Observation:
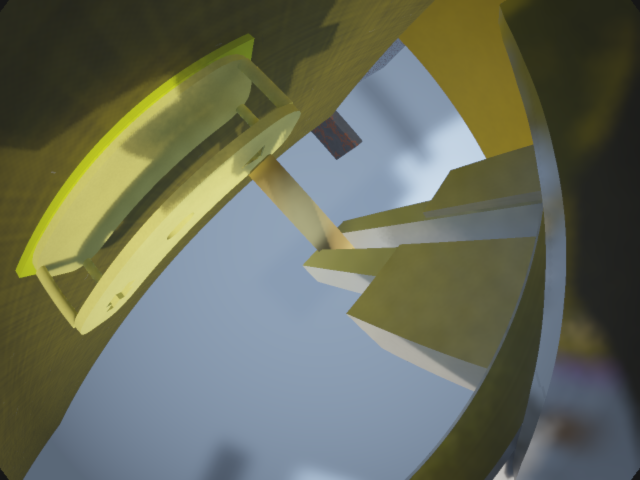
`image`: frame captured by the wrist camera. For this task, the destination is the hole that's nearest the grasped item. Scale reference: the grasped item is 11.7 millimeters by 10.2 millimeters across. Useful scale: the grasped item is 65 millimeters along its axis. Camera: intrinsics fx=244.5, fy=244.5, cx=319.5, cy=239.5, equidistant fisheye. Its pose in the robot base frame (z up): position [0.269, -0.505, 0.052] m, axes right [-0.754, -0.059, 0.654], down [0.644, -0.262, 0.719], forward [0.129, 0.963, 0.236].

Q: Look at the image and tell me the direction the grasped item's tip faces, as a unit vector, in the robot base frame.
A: [0.00, 0.00, -1.00]

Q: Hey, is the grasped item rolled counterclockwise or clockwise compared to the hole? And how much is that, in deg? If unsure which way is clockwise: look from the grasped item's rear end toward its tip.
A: 6° clockwise

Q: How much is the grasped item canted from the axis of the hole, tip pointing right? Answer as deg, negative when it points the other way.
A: 0

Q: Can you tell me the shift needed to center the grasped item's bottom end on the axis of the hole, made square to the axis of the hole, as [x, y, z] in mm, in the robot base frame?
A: [-0.5, -1.4, 0.0]

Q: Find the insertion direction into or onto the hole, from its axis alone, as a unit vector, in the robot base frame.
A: [0.00, 0.00, -1.00]

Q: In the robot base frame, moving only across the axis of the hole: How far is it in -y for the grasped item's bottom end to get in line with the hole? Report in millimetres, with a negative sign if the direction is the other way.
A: 1.4

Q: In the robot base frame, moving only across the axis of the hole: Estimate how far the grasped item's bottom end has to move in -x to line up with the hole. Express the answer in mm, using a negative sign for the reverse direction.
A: 0.5

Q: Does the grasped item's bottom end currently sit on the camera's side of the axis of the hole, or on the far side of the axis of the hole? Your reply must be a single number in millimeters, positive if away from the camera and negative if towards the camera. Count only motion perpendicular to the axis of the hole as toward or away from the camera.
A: 1.4

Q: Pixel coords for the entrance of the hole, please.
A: [255, 156]

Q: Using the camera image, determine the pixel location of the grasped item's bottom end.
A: [260, 163]

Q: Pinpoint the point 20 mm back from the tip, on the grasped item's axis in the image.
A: [294, 201]

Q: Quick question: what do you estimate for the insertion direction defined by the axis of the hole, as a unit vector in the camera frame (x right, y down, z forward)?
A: [-0.65, -0.72, -0.24]

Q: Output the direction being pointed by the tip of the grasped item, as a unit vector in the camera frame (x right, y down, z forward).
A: [-0.65, -0.72, -0.24]

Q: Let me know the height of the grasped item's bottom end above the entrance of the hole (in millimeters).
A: 2.9

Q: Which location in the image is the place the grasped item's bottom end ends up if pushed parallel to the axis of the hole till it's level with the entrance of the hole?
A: [255, 157]
